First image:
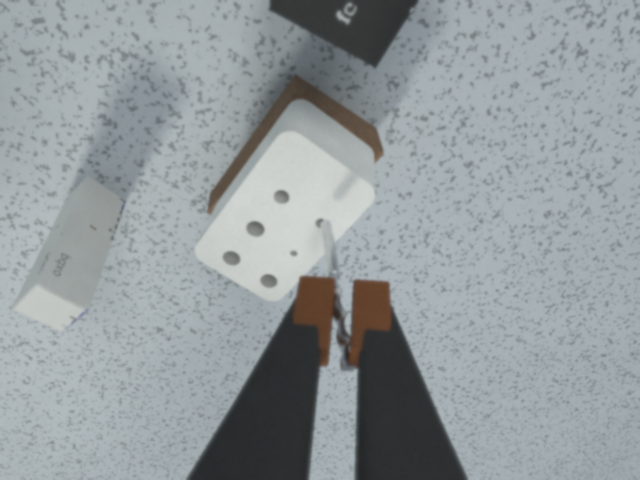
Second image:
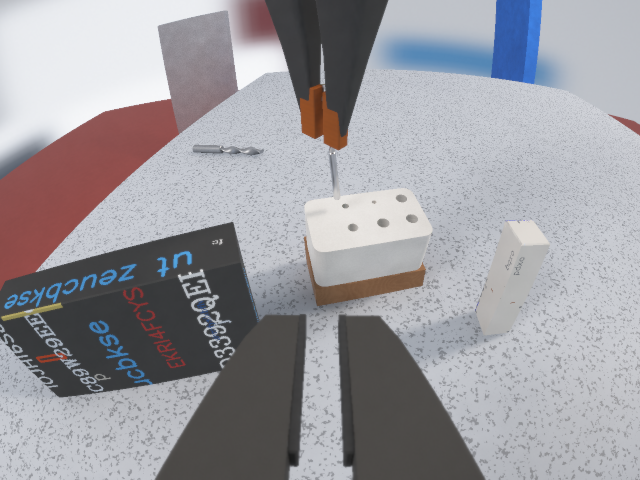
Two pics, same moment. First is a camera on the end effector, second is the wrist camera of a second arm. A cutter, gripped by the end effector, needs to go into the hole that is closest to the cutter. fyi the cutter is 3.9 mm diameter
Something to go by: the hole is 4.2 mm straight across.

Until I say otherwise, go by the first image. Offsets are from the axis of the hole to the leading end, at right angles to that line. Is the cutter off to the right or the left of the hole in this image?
The right

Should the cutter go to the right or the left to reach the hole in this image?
The left

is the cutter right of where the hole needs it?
yes

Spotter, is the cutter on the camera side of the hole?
Yes

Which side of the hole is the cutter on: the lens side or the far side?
the lens side

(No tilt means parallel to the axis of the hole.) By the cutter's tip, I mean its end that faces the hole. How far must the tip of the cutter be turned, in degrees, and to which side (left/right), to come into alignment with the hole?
8.7 degrees, right

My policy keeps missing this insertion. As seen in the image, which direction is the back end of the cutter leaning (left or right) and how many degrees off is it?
Right, 8.7 degrees

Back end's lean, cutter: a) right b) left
a
